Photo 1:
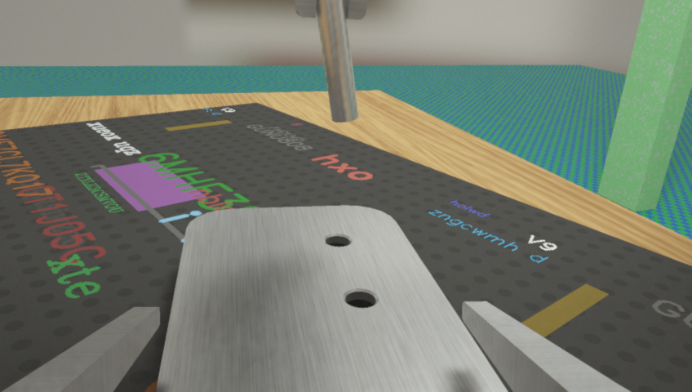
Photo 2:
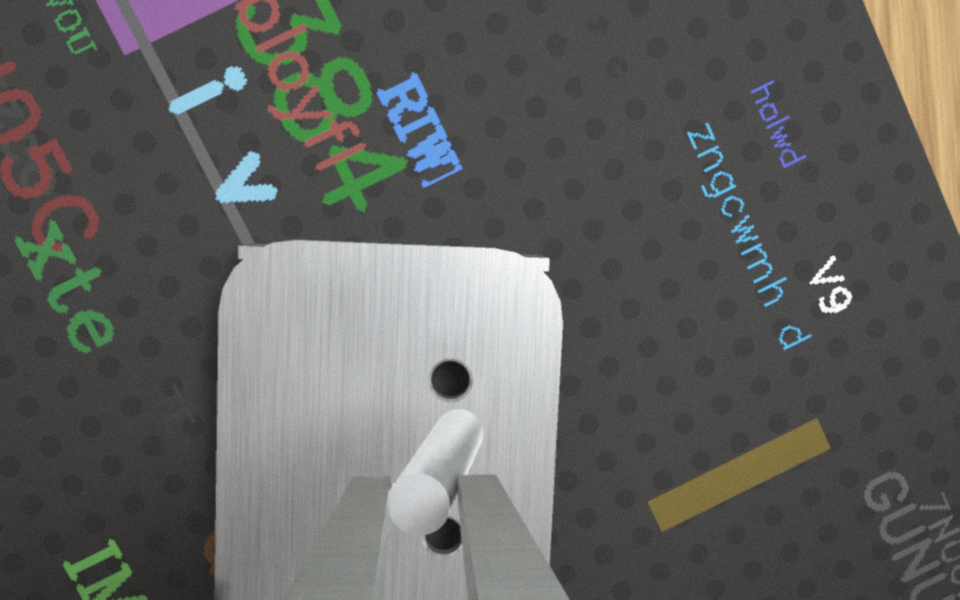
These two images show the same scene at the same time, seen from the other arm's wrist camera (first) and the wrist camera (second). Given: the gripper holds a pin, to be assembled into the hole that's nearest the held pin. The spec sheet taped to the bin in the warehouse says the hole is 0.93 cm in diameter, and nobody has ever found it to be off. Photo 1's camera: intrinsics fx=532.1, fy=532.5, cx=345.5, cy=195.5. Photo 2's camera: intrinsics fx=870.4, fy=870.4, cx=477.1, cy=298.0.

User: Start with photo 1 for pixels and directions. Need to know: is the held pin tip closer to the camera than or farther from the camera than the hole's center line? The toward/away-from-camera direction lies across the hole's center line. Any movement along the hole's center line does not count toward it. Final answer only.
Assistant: Closer
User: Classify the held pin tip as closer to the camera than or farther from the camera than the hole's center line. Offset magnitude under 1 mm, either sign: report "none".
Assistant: none
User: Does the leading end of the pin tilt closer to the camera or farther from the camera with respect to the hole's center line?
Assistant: Farther
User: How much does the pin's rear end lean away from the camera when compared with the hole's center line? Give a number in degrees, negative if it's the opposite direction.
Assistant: -2
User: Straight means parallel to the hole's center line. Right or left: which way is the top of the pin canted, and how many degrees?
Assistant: Left, 10 degrees
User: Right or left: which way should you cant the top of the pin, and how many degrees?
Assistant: Right, 10 degrees
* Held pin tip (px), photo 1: (345, 118)
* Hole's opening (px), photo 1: (337, 240)
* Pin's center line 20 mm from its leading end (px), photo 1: (337, 57)
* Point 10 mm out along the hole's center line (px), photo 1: (339, 214)
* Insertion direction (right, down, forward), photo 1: [-0.05, 0.93, 0.37]
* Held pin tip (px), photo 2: (459, 432)
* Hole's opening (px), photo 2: (450, 380)
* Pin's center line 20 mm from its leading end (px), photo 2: (441, 463)
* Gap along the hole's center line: 45.2 mm
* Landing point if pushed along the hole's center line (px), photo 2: (451, 383)
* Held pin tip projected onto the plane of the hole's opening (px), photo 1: (338, 241)
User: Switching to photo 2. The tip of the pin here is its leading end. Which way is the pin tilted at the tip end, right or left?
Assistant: Right
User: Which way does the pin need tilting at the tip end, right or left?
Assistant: Left
